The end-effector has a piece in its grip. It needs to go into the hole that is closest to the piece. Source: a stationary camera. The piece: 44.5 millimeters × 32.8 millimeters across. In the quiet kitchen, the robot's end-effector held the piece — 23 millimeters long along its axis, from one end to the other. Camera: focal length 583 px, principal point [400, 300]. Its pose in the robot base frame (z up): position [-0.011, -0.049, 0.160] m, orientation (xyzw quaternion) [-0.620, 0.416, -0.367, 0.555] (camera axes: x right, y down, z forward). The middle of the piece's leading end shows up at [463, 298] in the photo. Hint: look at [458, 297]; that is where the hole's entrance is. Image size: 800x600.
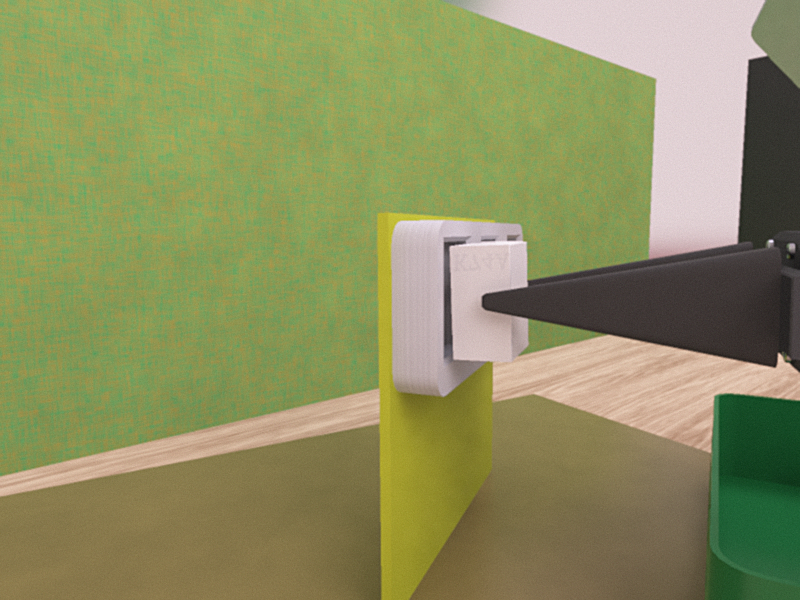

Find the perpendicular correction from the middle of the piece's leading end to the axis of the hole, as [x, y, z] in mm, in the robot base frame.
[-0.2, 0.0, 0.2]
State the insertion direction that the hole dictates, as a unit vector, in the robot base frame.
[0.00, 1.00, 0.00]
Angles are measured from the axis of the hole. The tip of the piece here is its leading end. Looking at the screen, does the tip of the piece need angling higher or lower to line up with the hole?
Higher
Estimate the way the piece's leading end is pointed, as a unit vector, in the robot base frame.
[0.01, 1.00, -0.03]
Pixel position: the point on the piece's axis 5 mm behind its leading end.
[475, 298]
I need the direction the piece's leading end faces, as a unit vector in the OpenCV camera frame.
[-0.92, -0.01, 0.39]
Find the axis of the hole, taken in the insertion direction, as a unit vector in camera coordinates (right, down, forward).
[-0.92, -0.04, 0.38]
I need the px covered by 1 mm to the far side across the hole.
0.7
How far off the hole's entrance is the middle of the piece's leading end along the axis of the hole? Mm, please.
2.2 mm
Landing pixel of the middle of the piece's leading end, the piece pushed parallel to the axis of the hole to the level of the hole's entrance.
[458, 298]
